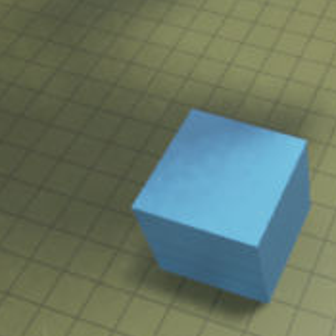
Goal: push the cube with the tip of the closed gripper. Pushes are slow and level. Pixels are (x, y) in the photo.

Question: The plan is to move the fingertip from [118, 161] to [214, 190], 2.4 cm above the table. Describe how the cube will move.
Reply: It slides, and turns clockwise by about 20° (seen from above).
